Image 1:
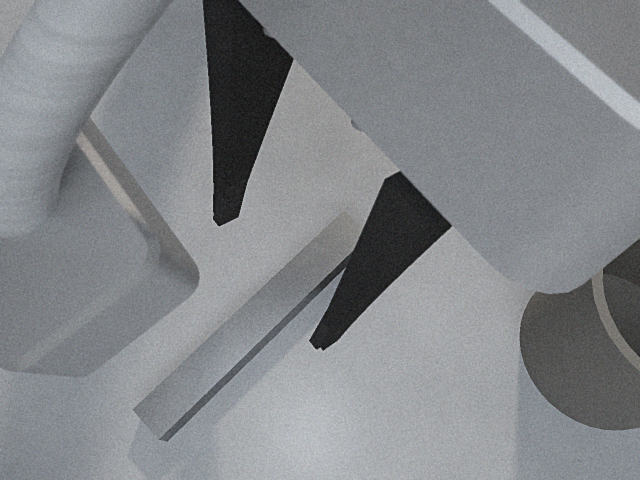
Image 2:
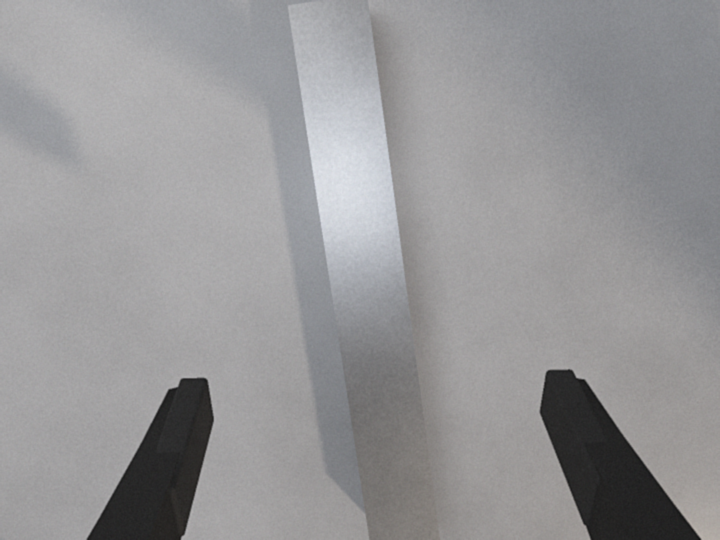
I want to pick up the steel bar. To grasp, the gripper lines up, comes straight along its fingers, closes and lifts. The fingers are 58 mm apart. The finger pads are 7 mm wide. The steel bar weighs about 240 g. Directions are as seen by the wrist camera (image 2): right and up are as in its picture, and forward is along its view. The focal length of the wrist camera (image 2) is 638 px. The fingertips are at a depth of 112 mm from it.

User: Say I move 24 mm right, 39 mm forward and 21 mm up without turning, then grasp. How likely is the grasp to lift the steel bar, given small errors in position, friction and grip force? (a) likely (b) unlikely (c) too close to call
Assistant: b

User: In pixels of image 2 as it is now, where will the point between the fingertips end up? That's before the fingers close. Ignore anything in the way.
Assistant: [472, 273]

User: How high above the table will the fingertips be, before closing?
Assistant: 7 mm
